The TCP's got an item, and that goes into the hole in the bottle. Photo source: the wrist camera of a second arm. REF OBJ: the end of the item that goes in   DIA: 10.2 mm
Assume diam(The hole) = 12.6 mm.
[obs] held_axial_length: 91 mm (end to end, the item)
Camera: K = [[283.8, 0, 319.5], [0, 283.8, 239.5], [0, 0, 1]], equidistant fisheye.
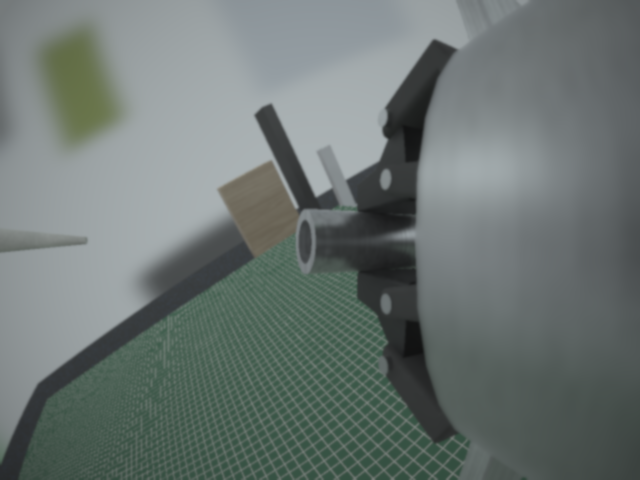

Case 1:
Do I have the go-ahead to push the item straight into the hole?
Yes. It's lined up and straight, so guide it straight in.
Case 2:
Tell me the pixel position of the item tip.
(86, 240)
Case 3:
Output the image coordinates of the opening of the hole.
(304, 241)
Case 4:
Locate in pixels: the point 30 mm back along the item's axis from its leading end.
(11, 240)
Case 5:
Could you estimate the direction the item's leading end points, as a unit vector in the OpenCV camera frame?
[0.94, 0.00, 0.35]
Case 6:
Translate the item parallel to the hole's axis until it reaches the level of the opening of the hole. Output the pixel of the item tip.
(304, 240)
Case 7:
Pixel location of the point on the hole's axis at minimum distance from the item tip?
(85, 241)
